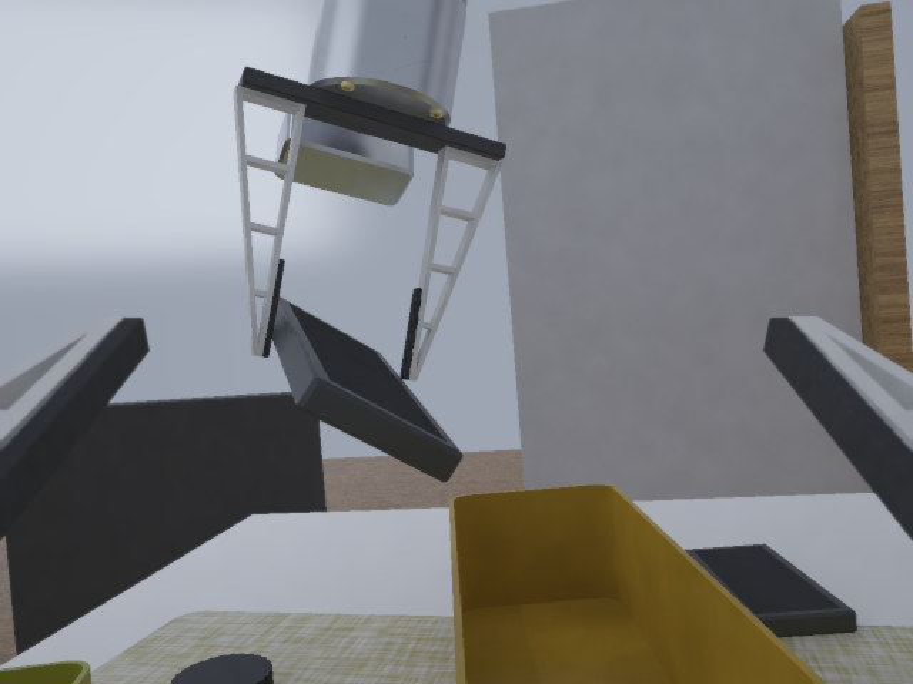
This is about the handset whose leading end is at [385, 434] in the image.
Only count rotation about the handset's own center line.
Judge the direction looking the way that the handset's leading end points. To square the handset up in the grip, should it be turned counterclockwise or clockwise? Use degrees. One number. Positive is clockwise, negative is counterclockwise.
19
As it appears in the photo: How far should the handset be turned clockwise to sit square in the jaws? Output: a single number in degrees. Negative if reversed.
-19
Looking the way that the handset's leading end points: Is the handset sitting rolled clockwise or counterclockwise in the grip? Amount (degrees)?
19° counterclockwise
